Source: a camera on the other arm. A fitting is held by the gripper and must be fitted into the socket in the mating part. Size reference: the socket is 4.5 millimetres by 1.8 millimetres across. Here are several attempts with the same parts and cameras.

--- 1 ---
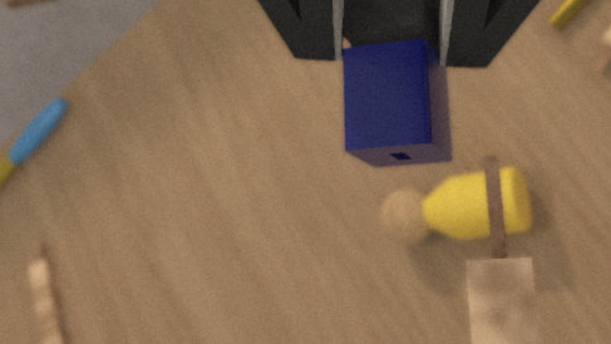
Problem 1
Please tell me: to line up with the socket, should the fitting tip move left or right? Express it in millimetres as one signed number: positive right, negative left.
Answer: -10
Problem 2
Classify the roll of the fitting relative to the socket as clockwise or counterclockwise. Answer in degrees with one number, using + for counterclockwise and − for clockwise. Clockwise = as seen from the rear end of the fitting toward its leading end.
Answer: -6
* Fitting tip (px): [490, 157]
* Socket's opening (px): [400, 156]
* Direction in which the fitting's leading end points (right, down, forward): [-0.04, -0.96, 0.29]

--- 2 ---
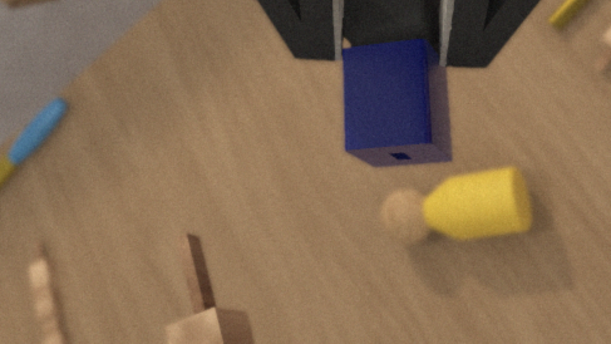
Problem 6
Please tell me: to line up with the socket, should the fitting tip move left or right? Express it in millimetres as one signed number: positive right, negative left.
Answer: 26
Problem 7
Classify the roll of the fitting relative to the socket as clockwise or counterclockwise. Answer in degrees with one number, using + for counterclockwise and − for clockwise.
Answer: -4
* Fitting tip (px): [187, 236]
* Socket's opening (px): [400, 156]
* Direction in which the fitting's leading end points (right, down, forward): [-0.32, -0.85, 0.43]

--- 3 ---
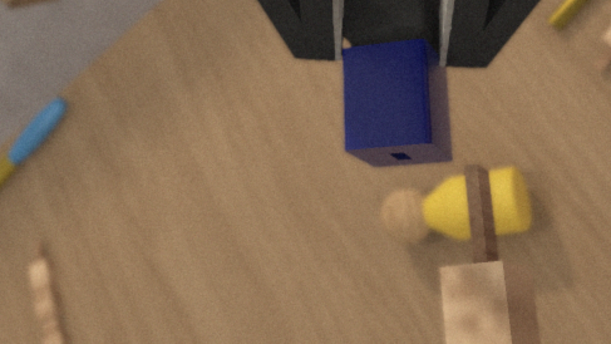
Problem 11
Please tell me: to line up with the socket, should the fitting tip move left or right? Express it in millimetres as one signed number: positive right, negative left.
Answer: -8
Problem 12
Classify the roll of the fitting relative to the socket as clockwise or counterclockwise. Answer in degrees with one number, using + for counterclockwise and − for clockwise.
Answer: 8
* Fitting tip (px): [476, 167]
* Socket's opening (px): [400, 156]
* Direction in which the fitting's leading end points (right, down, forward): [-0.05, -0.91, 0.40]

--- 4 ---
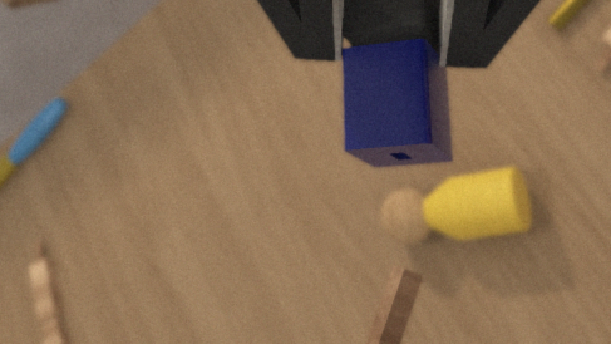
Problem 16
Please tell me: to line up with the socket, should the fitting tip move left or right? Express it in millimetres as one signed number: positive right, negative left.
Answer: 0
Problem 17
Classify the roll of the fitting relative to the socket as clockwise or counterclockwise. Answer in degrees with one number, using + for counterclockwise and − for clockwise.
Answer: 17
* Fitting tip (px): [408, 270]
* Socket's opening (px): [400, 156]
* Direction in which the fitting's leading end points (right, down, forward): [0.35, -0.89, 0.27]

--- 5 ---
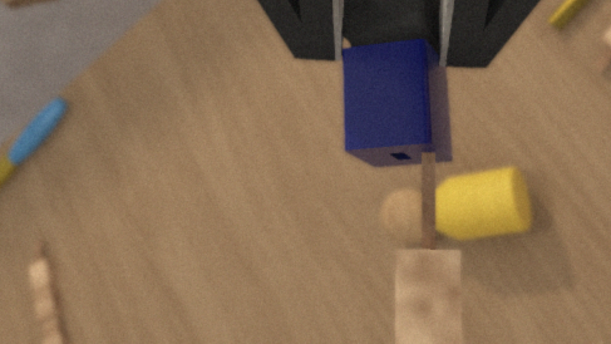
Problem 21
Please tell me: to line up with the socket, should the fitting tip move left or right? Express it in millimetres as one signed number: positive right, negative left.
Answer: -3
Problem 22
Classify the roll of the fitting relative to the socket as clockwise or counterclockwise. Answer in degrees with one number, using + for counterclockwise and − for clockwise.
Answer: -12
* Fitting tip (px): [428, 156]
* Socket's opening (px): [400, 156]
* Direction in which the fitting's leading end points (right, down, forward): [0.03, -0.93, 0.37]

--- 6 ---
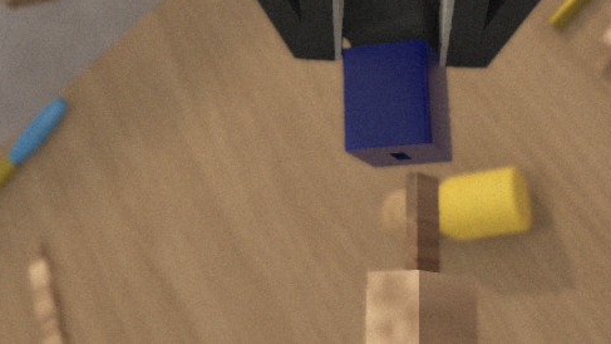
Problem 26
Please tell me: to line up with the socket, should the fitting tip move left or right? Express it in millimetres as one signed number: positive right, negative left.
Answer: -2
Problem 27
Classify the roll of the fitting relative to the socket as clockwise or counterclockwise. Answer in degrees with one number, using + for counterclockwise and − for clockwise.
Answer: 22
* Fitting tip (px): [422, 175]
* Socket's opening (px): [400, 156]
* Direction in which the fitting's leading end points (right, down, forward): [0.03, -0.93, 0.38]

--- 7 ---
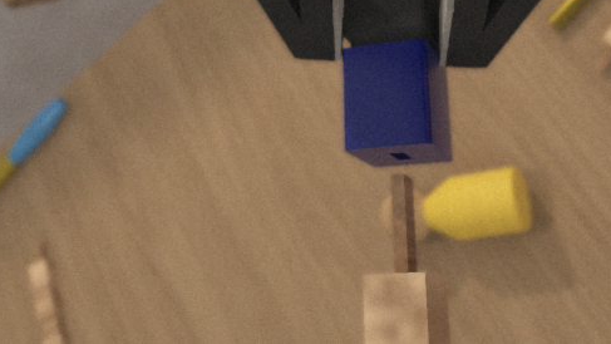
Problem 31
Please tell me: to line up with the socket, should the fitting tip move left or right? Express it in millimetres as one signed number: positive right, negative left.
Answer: 0
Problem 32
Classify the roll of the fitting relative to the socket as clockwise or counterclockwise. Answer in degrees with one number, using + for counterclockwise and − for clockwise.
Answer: 0
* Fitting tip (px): [401, 176]
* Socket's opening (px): [400, 156]
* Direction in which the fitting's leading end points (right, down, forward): [-0.03, -0.94, 0.35]

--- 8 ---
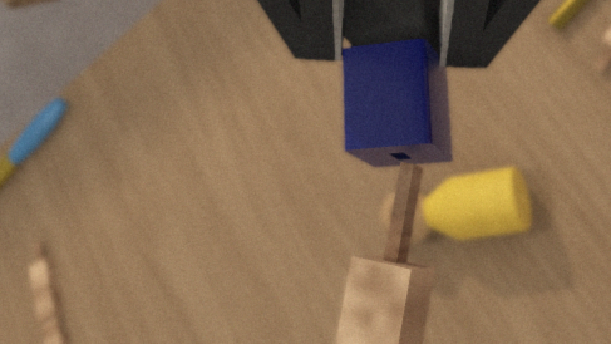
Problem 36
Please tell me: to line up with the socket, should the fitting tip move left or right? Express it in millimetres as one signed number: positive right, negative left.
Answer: -1
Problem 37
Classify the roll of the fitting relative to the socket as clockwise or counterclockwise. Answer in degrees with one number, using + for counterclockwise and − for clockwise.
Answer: 1
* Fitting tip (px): [412, 164]
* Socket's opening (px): [400, 156]
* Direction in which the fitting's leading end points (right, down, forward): [0.19, -0.96, 0.20]
